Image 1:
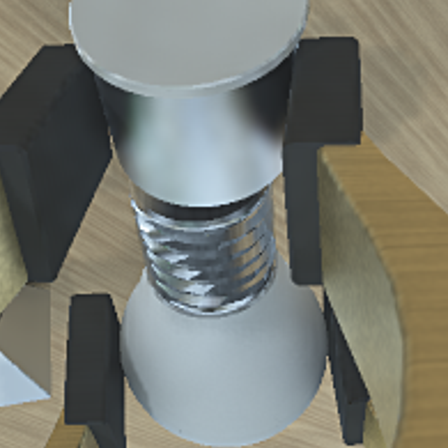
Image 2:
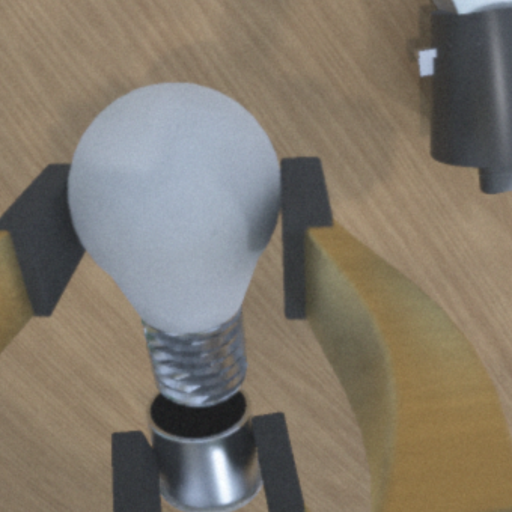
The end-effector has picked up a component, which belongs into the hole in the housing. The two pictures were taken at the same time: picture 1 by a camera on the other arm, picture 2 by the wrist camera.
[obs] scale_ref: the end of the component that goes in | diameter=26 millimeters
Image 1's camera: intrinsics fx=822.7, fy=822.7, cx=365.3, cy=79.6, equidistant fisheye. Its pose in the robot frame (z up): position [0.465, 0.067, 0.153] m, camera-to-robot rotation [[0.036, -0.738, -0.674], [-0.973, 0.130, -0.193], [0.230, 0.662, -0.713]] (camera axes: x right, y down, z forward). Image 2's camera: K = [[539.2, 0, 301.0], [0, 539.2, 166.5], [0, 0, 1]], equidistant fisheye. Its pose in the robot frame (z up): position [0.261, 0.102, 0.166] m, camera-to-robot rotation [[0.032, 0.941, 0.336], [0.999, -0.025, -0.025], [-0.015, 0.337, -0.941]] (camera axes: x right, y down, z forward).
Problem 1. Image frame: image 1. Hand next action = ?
Tilt the component's rear end 9° farther from the camera, pivoting on its leading end. Shift the component 2.3 mm right. Then push it straight in.
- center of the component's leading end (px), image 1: (198, 170)
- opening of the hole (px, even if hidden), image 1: (205, 129)
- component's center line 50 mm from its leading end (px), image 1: (221, 331)
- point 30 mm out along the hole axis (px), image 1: (220, 226)
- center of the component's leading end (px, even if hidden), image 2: (201, 374)
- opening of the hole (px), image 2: (198, 406)
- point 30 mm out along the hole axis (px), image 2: (184, 315)
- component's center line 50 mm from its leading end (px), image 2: (177, 211)
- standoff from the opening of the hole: 11.2 mm
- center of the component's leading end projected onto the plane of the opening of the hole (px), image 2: (206, 406)
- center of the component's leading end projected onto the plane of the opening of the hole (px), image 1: (191, 130)
